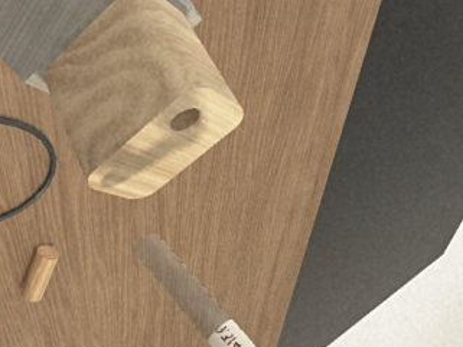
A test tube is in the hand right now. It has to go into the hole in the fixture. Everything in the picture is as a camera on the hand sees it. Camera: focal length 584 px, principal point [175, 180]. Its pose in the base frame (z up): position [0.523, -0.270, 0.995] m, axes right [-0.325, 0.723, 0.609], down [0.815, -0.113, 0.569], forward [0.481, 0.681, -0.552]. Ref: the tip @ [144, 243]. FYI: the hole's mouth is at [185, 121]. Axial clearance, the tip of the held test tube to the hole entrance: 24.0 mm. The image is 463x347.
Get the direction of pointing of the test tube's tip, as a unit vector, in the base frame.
[-0.16, -0.12, -0.98]

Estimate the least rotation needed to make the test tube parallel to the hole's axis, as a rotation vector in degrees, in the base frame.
[13, 8, -3]

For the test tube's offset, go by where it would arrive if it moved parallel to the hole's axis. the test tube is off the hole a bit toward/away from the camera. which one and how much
away, 14.2 mm

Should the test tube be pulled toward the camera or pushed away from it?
pulled

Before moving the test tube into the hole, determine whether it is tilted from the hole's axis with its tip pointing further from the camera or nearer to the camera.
Nearer

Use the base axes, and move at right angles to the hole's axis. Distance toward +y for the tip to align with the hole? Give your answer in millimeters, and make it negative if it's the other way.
9.9

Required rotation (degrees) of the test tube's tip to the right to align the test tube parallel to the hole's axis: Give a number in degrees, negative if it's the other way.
15

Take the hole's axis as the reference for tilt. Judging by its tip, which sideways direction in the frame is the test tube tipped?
Left

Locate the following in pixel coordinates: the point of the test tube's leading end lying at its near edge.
[142, 239]

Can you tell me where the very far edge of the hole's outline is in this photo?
[188, 129]

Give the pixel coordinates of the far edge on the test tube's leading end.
[147, 247]

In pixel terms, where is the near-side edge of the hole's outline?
[182, 112]

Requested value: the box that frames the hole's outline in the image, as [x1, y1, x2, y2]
[170, 110, 201, 132]

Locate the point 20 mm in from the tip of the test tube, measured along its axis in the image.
[186, 291]

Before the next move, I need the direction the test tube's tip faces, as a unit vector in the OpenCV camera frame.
[-0.63, -0.67, 0.38]

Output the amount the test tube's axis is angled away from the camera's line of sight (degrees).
70 degrees

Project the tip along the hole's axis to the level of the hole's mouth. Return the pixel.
[117, 181]

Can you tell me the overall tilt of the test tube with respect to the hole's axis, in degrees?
16 degrees
